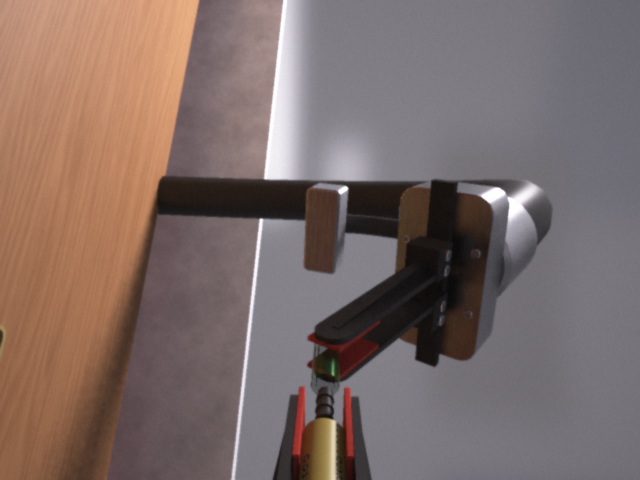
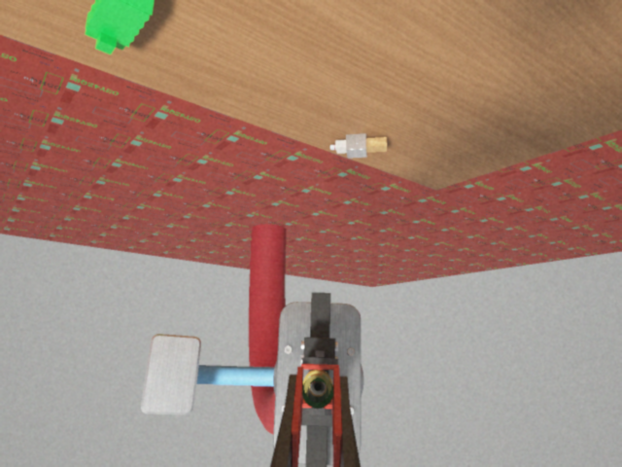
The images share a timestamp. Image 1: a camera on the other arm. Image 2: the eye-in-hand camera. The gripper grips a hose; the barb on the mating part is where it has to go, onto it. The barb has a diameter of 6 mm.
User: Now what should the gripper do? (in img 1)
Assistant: It's lined up and straight, so slide it straight on.
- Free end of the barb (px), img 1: x=325, y=392
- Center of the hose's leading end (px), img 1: x=325, y=385
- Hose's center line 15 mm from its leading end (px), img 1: x=325, y=361
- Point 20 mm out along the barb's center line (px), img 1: x=326, y=359
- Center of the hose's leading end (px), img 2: x=317, y=387
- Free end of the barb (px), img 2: x=317, y=387
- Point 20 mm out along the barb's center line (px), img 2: x=318, y=390
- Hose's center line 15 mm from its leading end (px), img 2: x=317, y=389
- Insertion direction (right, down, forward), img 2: [0.01, 0.27, 0.96]
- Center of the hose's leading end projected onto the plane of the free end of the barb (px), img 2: x=317, y=386
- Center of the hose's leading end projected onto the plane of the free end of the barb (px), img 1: x=324, y=392
